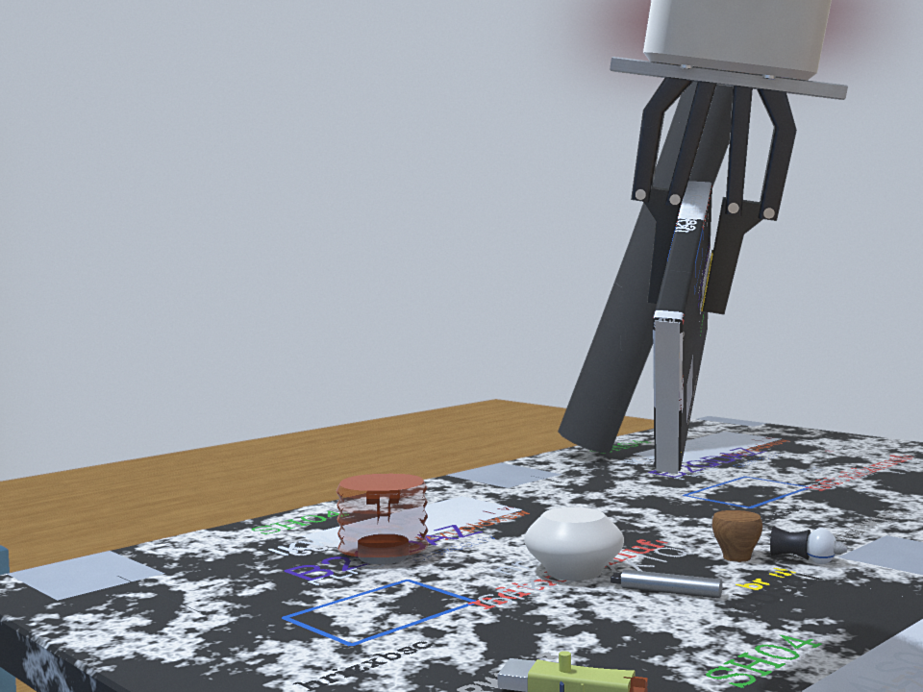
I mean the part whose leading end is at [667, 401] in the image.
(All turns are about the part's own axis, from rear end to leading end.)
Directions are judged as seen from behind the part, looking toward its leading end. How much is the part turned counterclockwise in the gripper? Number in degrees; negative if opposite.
-7
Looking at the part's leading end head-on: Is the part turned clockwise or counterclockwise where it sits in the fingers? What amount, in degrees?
counterclockwise, 7°
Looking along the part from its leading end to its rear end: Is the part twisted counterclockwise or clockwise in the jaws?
counterclockwise
